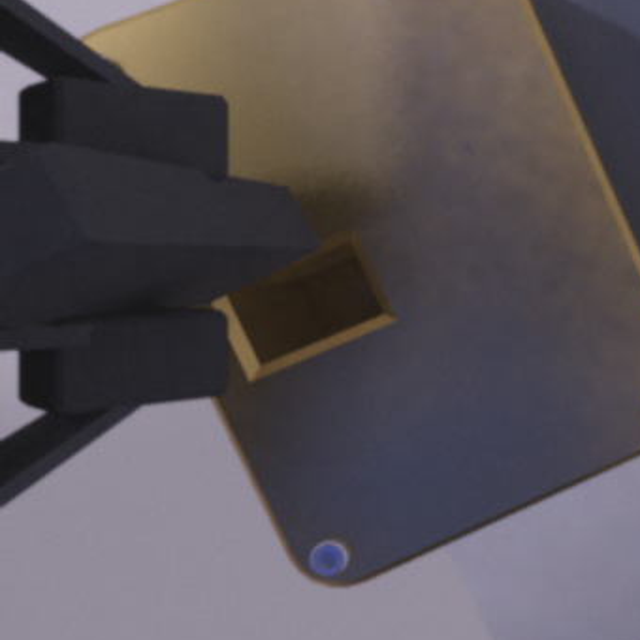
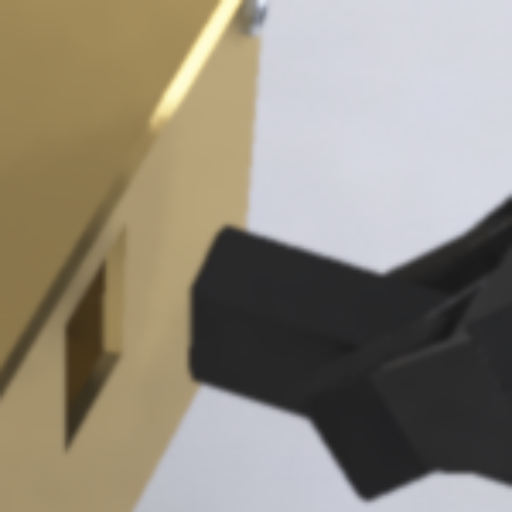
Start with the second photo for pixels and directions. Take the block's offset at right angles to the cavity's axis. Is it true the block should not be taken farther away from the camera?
Yes
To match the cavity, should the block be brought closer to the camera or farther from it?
Closer
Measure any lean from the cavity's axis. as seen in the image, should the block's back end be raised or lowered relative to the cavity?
it should be lowered.
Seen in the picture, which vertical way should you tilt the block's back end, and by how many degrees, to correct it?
Down, 2°
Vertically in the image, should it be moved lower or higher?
Lower
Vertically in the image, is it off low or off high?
High
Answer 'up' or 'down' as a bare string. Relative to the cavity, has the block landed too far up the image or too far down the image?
up
